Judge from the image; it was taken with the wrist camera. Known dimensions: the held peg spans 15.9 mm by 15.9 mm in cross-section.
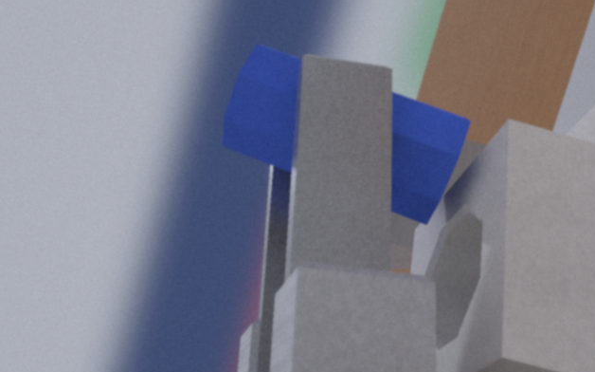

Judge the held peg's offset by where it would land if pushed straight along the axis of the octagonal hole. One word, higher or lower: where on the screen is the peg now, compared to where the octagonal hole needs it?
higher
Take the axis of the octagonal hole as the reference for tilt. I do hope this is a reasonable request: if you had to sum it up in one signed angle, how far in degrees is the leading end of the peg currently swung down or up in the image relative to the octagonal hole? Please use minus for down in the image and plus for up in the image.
-6°
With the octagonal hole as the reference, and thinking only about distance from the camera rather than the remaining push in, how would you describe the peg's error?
Further from the camera than the target
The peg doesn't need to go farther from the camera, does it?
No, it doesn't.
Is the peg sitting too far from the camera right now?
Yes
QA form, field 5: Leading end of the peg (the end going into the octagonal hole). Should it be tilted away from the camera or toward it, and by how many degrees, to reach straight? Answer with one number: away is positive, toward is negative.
12°
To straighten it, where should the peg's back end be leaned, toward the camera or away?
It should be leaned toward the camera.
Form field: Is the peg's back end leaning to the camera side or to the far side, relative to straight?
The back end leans 12° to the far side.
